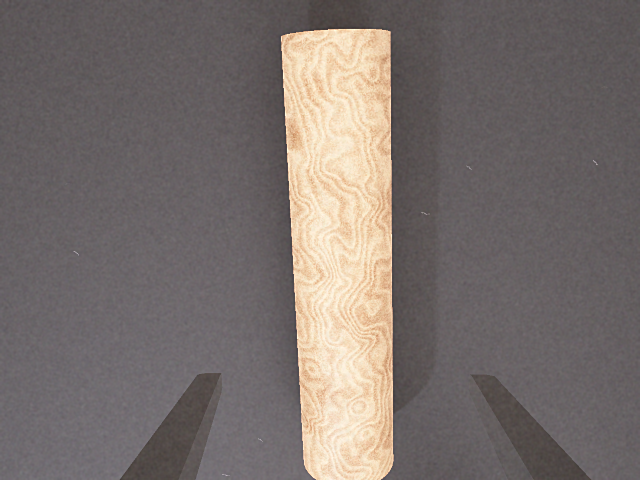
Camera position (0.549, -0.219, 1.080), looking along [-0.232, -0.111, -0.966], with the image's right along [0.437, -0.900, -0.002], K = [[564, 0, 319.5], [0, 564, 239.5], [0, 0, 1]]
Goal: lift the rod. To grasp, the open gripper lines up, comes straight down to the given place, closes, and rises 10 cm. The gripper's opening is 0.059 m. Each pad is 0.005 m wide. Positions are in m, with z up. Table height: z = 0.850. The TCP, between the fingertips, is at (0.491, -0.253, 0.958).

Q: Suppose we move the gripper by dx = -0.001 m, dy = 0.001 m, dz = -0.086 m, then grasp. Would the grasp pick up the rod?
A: Yes
